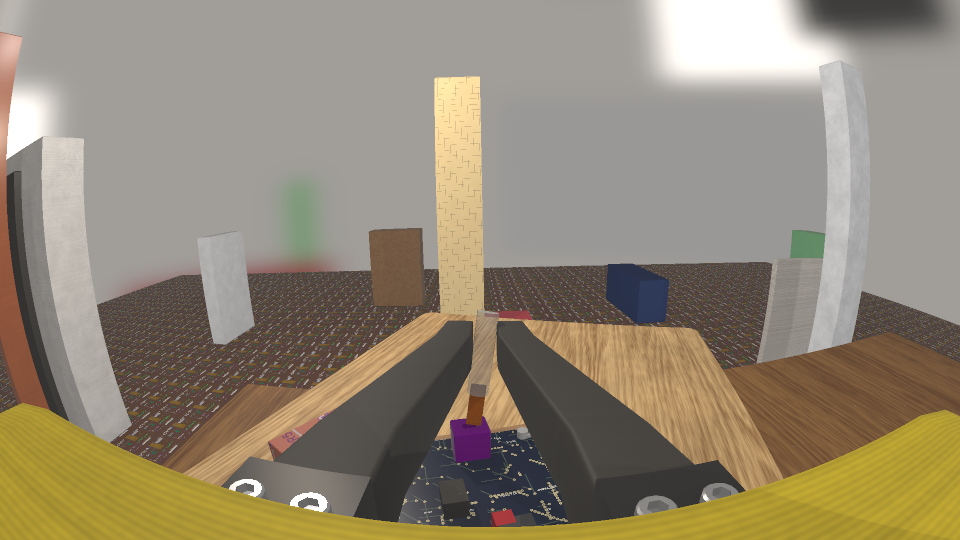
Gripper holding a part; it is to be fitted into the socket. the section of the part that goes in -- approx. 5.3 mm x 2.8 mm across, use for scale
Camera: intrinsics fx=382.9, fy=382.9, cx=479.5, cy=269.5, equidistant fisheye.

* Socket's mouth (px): [469, 425]
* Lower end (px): [473, 423]
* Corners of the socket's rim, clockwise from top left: [461, 424], [476, 422], [478, 426], [463, 428]
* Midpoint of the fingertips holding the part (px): [484, 337]
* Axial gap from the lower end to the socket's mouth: 3 mm
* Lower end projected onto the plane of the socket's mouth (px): [473, 430]
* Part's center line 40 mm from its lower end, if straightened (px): [470, 317]
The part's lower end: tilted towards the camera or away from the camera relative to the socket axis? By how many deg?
Towards, 11°
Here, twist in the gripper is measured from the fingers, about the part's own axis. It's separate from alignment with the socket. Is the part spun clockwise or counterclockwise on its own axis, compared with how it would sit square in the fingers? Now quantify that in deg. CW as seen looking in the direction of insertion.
Unclear from this view: somewhere between 16° clockwise and 14° counterclockwise. I'd look again from closer, or from another side.
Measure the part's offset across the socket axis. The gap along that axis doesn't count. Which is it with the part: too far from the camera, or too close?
Too close to the camera, 3 mm.
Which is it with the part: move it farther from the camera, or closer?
Move it farther from the camera, 3 mm.
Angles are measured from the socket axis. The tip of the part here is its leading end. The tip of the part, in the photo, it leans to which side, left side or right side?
left
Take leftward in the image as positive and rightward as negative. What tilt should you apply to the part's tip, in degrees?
-9°
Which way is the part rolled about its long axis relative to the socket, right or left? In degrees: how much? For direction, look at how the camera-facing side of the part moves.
Unclear from this view: somewhere between 23° left and 7° right. I'd look again from closer, or from another side.
